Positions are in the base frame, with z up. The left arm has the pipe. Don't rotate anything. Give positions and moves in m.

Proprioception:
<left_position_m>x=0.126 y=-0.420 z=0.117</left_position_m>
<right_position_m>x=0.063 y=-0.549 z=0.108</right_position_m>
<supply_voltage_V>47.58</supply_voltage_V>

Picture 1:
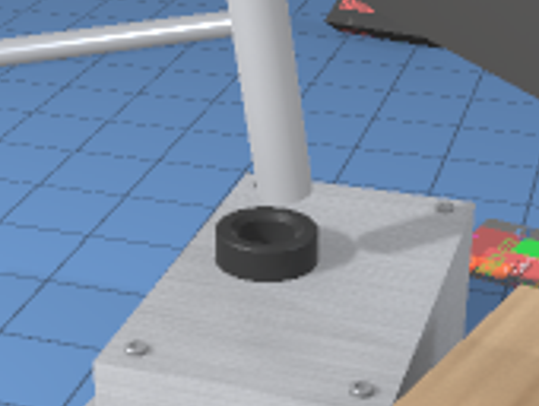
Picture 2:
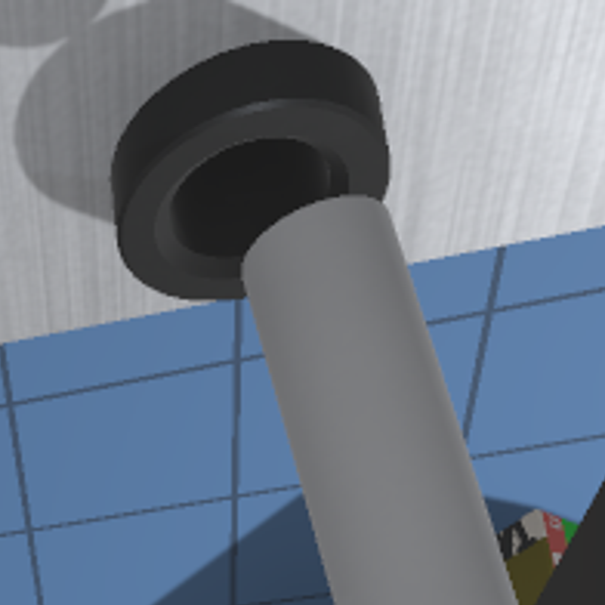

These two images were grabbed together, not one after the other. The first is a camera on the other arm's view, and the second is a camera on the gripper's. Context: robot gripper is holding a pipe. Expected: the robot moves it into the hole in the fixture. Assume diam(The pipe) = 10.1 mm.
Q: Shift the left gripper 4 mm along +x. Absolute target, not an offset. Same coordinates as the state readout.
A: x=0.130 y=-0.420 z=0.117
